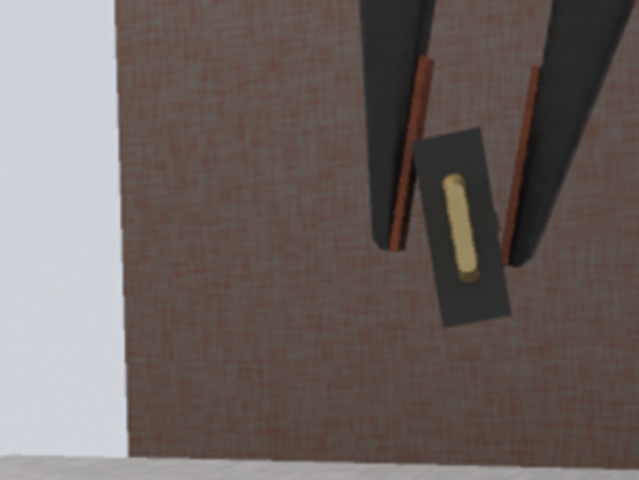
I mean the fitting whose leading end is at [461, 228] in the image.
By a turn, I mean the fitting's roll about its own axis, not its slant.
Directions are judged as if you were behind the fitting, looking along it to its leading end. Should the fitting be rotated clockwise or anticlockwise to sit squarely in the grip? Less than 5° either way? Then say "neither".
anticlockwise
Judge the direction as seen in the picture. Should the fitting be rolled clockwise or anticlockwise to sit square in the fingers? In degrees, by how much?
19° clockwise
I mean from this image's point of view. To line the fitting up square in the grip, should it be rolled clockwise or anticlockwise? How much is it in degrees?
19° clockwise
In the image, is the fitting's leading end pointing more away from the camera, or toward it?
toward
